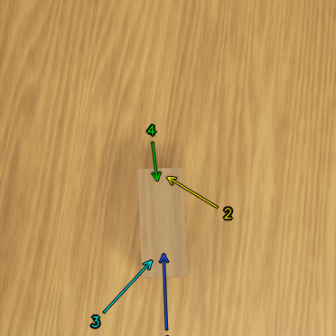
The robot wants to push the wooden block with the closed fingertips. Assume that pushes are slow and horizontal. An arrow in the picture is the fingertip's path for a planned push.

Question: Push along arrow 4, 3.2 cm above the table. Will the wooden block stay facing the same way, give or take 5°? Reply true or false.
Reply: true
